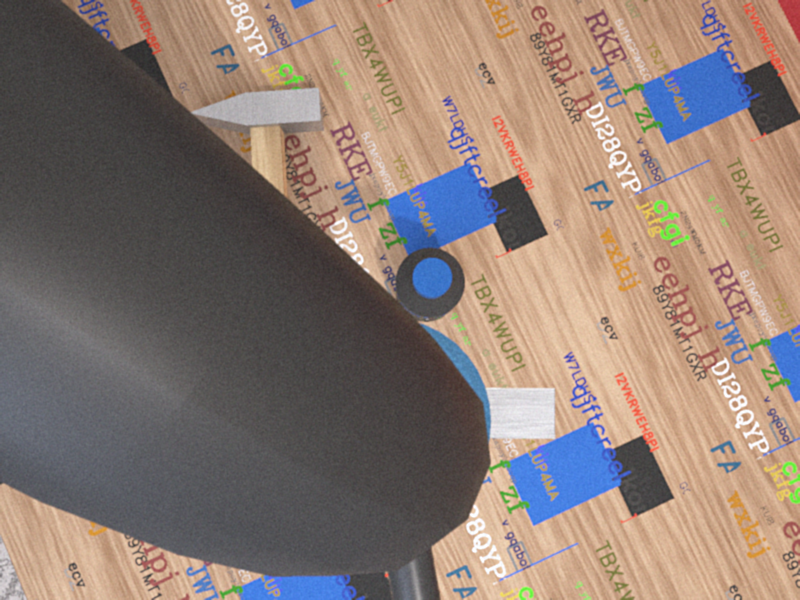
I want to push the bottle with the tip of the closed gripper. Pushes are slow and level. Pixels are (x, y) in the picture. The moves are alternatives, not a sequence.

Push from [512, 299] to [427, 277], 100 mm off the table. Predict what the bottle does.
It starts to tip over.

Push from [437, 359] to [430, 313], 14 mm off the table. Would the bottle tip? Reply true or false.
false
